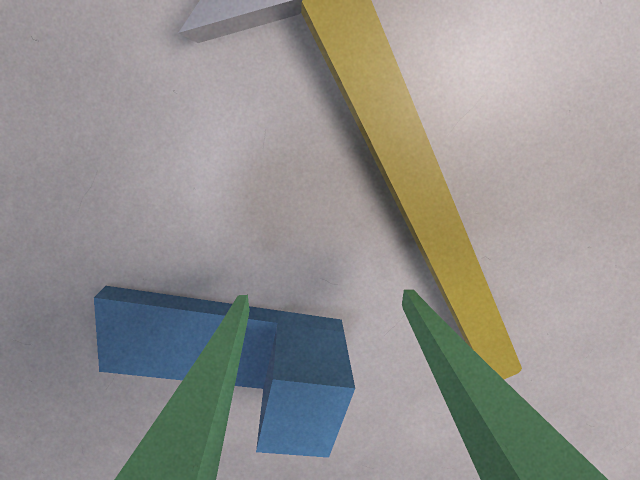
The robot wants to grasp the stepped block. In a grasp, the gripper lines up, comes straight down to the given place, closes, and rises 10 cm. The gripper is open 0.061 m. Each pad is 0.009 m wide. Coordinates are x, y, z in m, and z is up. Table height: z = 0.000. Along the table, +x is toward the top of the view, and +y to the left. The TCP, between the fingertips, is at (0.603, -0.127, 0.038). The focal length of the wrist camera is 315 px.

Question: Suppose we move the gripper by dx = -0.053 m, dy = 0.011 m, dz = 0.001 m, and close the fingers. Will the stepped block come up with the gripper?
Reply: Yes.

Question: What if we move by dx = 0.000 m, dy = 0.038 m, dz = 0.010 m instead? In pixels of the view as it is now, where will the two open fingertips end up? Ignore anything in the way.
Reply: (135, 323) and (308, 316)

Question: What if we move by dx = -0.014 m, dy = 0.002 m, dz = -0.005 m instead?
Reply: (247, 322) and (390, 317)

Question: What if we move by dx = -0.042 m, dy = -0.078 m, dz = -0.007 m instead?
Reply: (422, 360) and (544, 354)

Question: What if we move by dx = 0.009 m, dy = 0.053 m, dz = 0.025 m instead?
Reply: (49, 334) and (259, 326)
